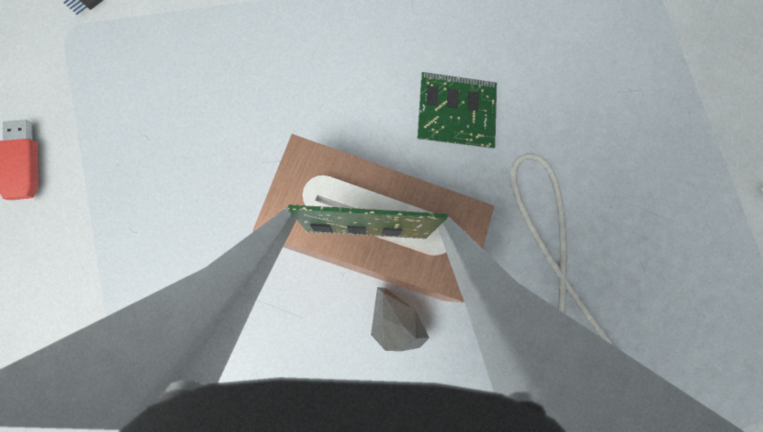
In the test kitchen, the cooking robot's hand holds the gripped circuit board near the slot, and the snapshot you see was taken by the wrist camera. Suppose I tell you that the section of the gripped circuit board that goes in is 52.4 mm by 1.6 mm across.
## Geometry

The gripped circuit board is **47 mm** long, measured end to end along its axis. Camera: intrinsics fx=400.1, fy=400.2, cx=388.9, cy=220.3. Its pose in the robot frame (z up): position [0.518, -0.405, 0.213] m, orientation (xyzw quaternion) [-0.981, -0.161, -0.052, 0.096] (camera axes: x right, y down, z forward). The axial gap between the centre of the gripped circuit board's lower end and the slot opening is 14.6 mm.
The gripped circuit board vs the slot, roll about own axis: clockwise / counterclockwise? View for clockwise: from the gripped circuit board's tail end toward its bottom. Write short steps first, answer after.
Across its bottom, its midline runs from [309, 230] to [424, 237]
Matched to the slot, that would run from [312, 215] to [422, 252]
So it's rolled about 15° counterclockwise
Answer: counterclockwise
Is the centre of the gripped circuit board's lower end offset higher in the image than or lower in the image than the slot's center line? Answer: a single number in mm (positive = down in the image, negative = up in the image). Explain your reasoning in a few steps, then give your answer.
Bottom at [367, 234], slot at [369, 215]
Gap along the axis ≈ 14.6 mm
Pushed straight in, it lands at [364, 238]
Its miss has a component of 22.6 px down in the image
Scale that way ≈ 2.05 px/mm
Offset = 22.6 / 2.05 = 11.0 mm
Answer: 11.0
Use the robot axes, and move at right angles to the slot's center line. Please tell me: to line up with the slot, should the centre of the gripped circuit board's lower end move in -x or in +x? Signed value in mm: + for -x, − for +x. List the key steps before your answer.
Move right ≈ 2.1 mm, along [0.95, 0.31, 0.00]
Move down in the image ≈ -11.0 mm, along [0.31, -0.95, 0.00]
x: 2.1 × 0.95 + -11.0 × 0.31 = -1.4 mm
Answer: 1.4
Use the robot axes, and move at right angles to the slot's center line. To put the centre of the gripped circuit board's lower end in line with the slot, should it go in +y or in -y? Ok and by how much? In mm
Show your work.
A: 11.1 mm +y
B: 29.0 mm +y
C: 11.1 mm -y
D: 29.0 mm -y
Move right ≈ 2.1 mm, along [0.95, 0.31, 0.00]
Move down in the image ≈ -11.0 mm, along [0.31, -0.95, 0.00]
y: 2.1 × 0.31 + -11.0 × -0.95 = 11.1 mm
Answer: A
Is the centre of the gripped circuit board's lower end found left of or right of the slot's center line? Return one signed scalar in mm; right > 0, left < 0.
-2.1
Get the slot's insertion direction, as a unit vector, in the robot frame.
[0.00, 0.00, -1.00]
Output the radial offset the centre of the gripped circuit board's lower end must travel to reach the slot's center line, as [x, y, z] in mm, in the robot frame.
[-1.4, 11.1, 0.0]
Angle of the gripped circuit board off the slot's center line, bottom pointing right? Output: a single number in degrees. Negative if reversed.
4
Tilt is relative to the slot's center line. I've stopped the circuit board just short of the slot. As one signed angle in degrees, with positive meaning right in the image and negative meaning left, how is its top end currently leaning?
-4°
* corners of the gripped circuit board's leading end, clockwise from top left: [309, 229], [424, 235], [424, 238], [308, 232]
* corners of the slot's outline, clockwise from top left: [317, 194], [422, 230], [420, 236], [315, 200]
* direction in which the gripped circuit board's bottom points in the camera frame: [-0.06, 0.19, 0.98]
